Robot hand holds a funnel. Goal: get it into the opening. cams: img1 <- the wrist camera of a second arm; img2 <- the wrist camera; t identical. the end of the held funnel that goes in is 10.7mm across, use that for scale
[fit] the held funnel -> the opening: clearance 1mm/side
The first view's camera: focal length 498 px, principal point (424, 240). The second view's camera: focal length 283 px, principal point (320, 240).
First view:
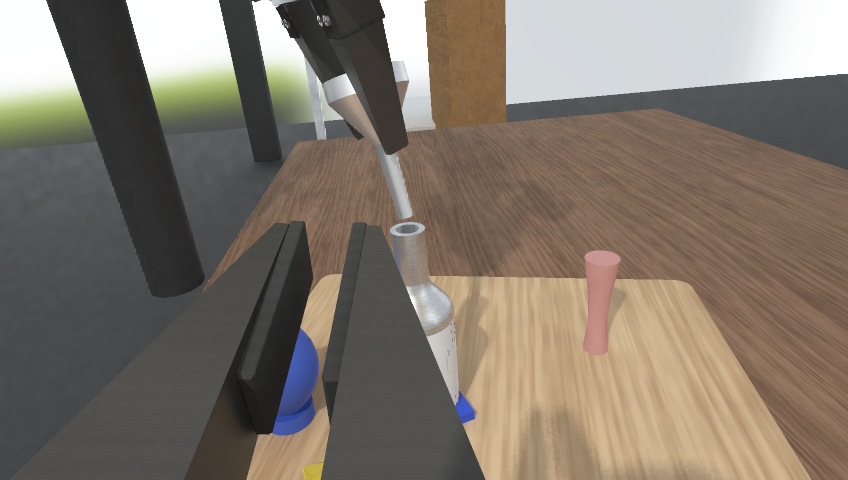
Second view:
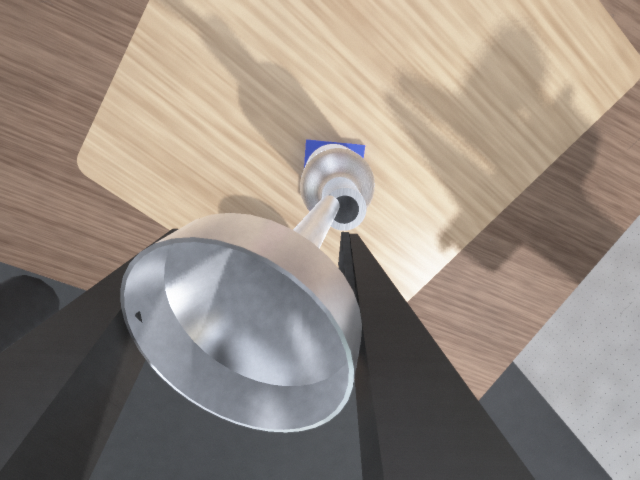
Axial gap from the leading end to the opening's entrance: 0.0041 m
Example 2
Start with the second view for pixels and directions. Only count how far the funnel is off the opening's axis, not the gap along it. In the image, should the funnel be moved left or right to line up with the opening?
Right
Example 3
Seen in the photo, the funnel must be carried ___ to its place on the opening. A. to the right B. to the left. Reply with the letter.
A
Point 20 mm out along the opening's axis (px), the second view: (348, 223)
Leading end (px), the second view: (329, 205)
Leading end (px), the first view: (406, 217)
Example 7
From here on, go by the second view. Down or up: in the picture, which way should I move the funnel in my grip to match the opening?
down
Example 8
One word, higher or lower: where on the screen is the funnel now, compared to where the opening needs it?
higher
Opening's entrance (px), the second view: (344, 209)
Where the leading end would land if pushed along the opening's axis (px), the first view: (406, 223)
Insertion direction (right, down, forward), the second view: [0.00, -0.36, 0.93]
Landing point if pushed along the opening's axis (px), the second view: (329, 203)
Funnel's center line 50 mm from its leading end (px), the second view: (287, 266)
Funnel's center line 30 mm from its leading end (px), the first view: (390, 165)
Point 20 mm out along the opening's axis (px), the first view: (404, 194)
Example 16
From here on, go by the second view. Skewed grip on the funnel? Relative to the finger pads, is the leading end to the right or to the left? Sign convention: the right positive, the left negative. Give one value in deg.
15
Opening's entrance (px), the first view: (407, 228)
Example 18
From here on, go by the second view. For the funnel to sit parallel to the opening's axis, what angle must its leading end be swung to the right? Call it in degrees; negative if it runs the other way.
-15
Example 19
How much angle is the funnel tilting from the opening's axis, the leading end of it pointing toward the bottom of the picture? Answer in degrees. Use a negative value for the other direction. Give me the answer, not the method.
-5
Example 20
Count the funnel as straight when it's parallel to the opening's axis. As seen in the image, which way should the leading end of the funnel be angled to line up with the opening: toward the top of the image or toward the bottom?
bottom
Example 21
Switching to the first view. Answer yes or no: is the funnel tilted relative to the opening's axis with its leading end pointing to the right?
Yes
